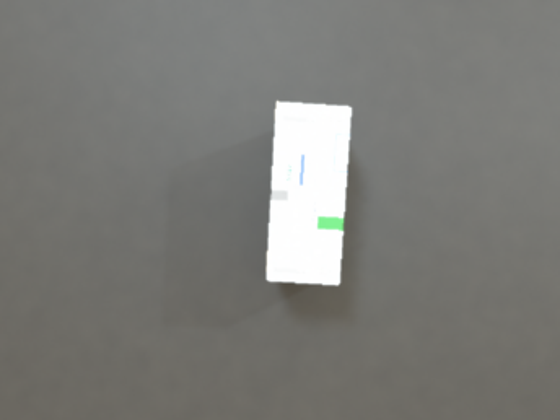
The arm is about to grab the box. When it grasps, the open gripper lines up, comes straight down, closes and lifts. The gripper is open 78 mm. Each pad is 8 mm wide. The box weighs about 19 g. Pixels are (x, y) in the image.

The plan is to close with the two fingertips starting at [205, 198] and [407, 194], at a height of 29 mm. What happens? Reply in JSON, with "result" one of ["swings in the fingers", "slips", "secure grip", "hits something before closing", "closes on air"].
{"result": "secure grip"}
